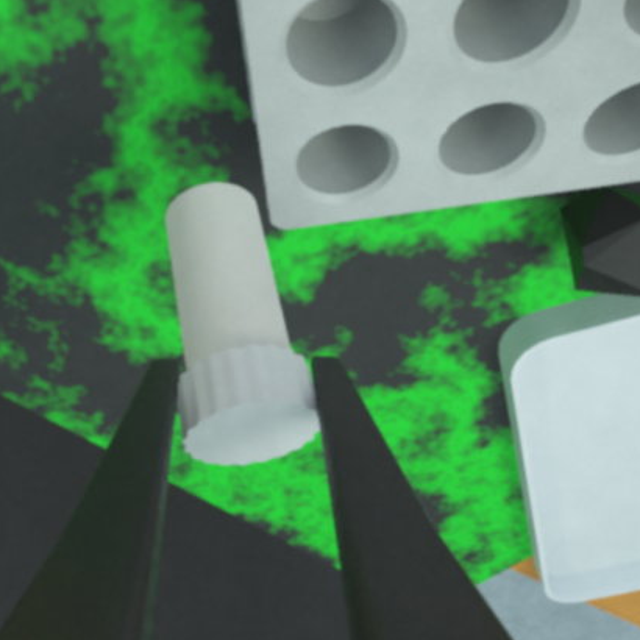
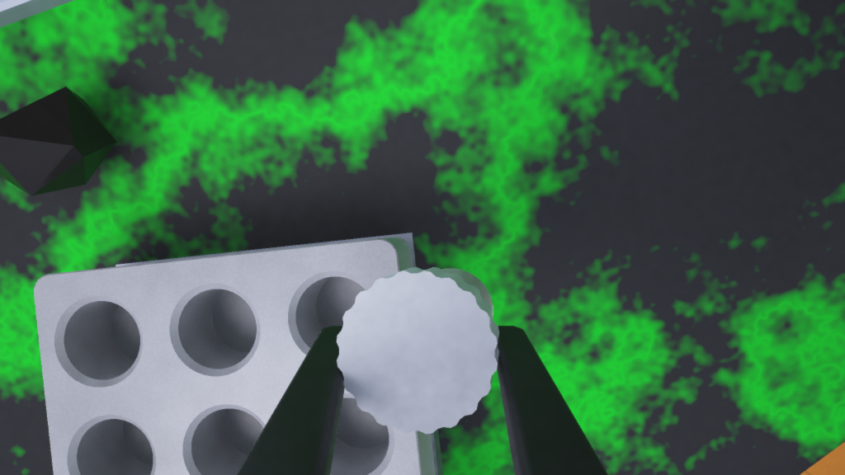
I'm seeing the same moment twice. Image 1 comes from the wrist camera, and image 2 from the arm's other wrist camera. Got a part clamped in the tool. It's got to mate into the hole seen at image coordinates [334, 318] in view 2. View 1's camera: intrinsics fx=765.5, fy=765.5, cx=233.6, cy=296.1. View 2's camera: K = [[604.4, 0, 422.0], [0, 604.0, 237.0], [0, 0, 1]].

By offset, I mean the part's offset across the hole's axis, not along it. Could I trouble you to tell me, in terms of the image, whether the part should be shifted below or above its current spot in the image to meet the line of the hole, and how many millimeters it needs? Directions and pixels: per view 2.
Below, 4.3 mm
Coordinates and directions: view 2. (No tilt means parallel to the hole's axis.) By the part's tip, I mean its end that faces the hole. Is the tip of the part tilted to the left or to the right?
The tip is tilted to the right.
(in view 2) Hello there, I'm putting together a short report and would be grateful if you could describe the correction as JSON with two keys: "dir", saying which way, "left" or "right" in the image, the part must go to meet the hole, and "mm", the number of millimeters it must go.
{"dir": "left", "mm": 38.1}
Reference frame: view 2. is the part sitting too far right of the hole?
yes
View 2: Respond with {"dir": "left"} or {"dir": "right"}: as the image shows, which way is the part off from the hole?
{"dir": "right"}
